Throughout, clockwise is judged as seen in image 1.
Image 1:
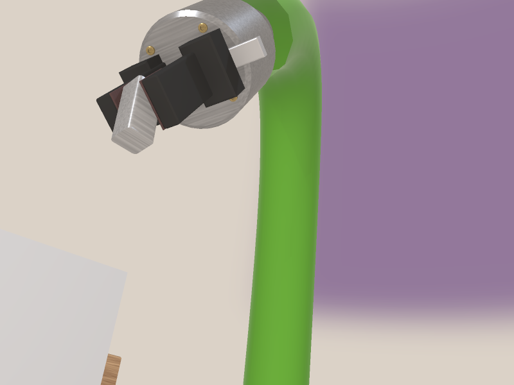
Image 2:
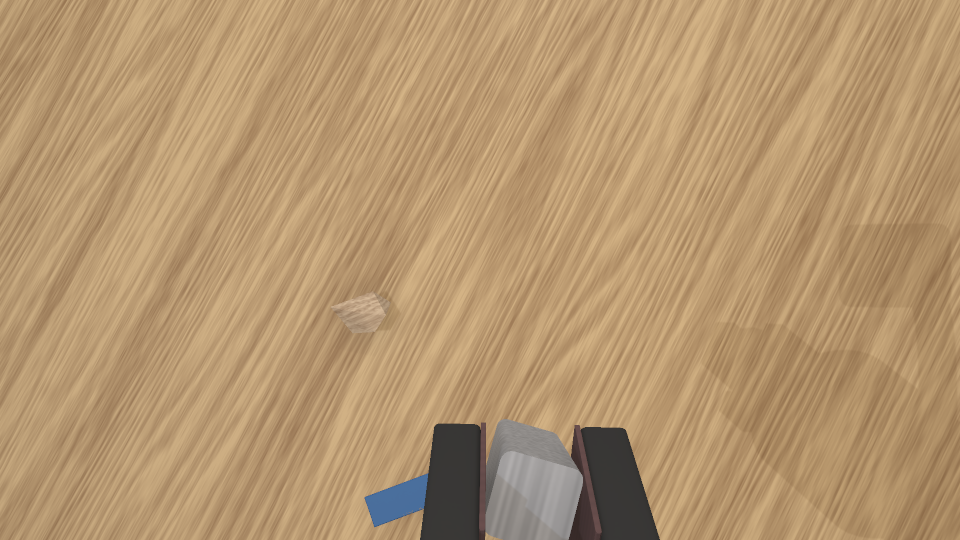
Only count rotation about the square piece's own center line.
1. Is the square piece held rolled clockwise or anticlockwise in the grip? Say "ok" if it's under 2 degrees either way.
anticlockwise

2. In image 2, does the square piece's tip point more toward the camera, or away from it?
away

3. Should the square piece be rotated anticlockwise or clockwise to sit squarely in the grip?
clockwise
